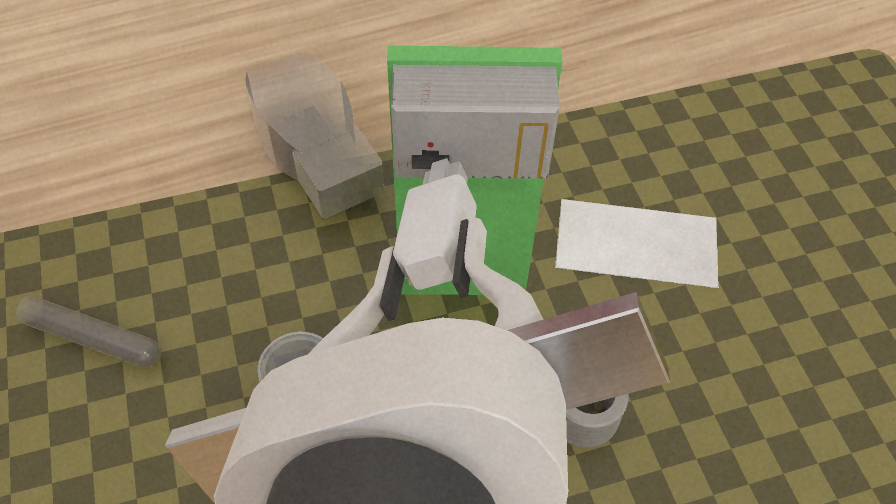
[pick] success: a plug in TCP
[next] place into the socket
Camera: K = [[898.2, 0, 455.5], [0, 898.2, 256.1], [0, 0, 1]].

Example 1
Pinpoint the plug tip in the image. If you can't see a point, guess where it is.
[446, 174]
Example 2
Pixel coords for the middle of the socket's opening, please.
[430, 162]
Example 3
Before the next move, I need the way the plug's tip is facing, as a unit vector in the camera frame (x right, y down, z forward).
[0.08, -0.57, 0.82]
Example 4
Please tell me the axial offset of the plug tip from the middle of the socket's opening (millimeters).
5 mm
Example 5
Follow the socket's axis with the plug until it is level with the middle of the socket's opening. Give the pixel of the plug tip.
[446, 161]
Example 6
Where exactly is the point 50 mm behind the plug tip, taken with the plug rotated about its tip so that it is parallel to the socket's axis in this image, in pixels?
[446, 313]
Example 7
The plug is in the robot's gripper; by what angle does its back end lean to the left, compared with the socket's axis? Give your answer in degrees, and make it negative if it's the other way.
5
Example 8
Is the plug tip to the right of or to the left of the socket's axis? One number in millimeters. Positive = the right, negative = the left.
5
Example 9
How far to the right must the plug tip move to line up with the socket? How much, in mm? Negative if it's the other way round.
-5
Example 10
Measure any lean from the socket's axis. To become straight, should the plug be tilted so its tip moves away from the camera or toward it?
It should be tilted so its tip moves toward the camera.
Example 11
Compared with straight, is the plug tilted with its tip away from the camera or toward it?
It's tilted with its tip away from the camera.
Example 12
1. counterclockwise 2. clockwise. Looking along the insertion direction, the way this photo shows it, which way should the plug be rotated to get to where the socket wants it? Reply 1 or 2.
2
